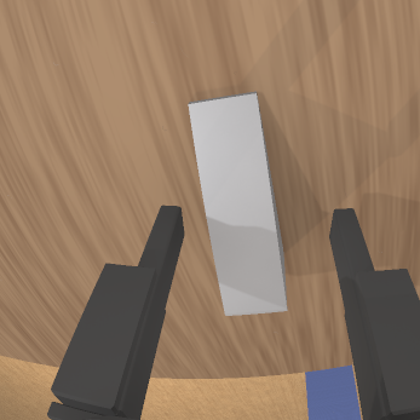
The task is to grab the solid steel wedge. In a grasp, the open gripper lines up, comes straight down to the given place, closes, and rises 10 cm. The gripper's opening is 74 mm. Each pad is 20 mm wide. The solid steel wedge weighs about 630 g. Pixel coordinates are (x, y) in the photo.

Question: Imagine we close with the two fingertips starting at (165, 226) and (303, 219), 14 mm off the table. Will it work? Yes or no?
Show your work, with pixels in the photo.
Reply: Way in: clear.
The fingers overlap it by 20 mm from their tips.
Width at the pads: 32 mm
Once gripped, the pads press on it head-on.
Weight: about 630 g
Center of mass: (245, 227), 1 mm horizontally from the middle of where it's gripped
The pads can hold that.
Answer: Yes
